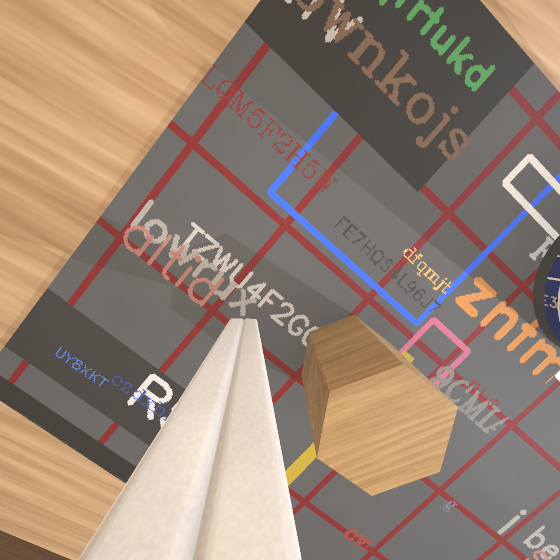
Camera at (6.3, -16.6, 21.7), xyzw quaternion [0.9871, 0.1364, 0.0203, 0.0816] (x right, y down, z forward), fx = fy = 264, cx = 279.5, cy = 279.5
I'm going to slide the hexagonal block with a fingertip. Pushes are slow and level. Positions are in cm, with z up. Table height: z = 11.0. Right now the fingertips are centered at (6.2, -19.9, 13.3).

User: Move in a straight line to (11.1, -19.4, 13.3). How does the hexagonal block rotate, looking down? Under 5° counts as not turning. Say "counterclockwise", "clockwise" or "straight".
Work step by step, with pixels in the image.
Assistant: The push goes from (244, 330) to (387, 353).
In the image, it goes mostly right.
The center of mass is at (361, 387).
The push's line passes above the center of mass.
Pushing right, above the center of mass, turns it clockwise.
Answer: clockwise

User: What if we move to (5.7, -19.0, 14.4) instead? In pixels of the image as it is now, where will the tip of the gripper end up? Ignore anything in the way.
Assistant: (230, 310)

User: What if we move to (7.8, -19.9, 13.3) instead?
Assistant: (291, 342)
